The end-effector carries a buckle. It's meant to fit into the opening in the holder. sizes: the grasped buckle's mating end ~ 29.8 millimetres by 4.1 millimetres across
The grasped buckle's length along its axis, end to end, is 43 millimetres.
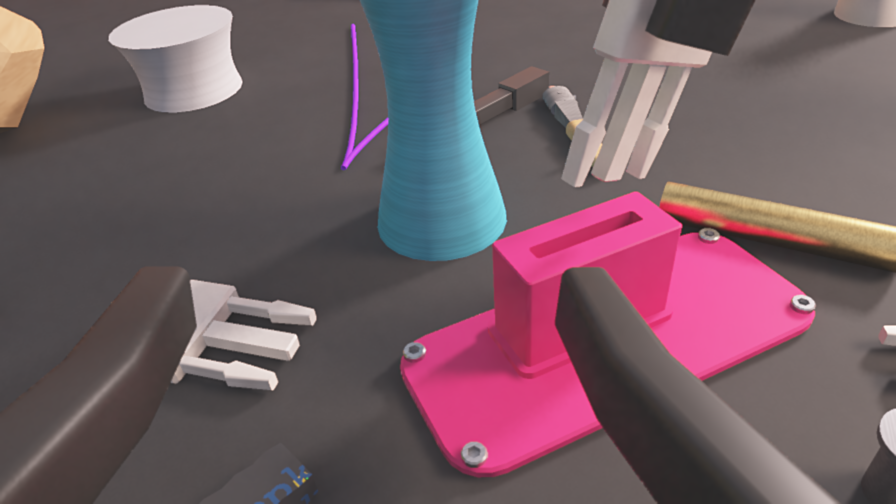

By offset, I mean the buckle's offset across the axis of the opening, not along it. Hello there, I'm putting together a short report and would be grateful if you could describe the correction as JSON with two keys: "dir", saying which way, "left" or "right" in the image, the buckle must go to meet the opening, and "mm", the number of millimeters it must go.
{"dir": "left", "mm": 3.0}

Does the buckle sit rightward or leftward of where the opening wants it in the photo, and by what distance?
Rightward, 3.0 mm

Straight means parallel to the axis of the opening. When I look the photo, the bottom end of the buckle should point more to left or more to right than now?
right

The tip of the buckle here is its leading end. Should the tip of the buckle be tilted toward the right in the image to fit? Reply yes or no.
yes

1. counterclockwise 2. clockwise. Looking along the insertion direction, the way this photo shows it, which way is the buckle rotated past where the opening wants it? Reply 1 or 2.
1

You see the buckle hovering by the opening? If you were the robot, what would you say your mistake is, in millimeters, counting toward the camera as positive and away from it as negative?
-1.5 mm

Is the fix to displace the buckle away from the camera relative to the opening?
No

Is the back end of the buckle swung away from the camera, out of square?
Yes

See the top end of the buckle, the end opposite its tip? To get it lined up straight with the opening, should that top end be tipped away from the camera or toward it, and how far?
Toward the camera, 13 degrees.

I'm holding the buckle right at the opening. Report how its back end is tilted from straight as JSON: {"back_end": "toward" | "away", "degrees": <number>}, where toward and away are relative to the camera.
{"back_end": "away", "degrees": 13}
